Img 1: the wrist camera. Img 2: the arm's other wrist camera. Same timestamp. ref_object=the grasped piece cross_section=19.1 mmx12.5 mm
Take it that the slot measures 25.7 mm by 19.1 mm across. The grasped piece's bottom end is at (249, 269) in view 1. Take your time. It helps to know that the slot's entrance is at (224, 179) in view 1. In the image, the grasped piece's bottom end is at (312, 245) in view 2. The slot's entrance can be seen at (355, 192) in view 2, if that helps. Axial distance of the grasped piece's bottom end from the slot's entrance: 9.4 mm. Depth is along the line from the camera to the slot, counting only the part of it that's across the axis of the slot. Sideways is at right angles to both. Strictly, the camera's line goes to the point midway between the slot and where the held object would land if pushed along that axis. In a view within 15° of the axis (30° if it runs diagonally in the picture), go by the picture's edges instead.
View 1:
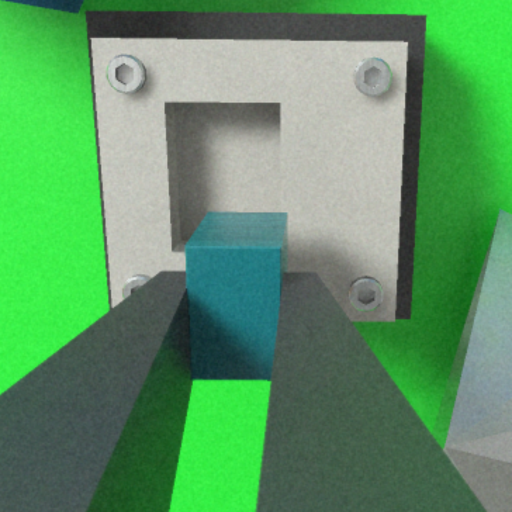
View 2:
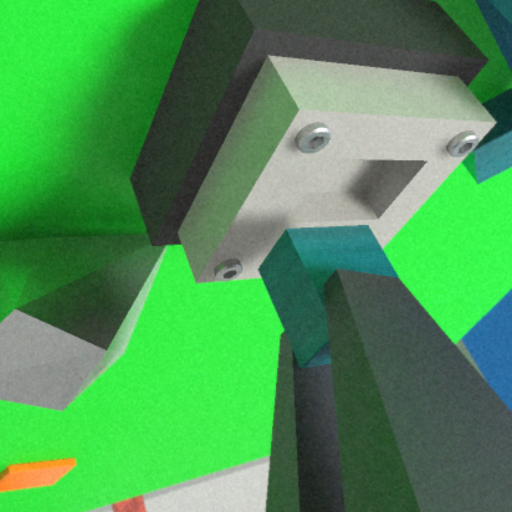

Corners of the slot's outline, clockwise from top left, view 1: (164, 101), (280, 103), (281, 253), (172, 252)
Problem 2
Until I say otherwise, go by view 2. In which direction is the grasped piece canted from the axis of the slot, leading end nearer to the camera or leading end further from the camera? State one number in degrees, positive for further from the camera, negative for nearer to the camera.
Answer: 0
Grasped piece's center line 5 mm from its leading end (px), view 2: (323, 267)
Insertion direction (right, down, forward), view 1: [-0.01, -0.29, 0.96]
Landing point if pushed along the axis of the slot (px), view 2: (293, 208)
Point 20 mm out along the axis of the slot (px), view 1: (207, 203)
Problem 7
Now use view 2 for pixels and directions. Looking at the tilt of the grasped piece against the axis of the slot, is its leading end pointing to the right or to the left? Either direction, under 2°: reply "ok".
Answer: ok
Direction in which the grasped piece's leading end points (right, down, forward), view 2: [-0.31, -0.76, 0.57]
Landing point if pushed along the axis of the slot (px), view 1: (254, 253)
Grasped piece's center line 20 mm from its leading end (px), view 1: (235, 313)
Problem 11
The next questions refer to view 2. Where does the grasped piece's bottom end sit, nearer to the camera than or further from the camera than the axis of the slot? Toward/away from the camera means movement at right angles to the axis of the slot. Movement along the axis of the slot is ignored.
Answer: Nearer
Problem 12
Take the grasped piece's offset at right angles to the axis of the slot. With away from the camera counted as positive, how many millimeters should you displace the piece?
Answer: 6 mm
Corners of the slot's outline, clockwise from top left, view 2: (328, 158), (428, 160), (378, 219), (283, 223)
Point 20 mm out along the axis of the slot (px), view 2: (403, 272)
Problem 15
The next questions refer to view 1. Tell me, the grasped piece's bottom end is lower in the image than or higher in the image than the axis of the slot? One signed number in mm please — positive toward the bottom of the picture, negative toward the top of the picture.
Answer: 13
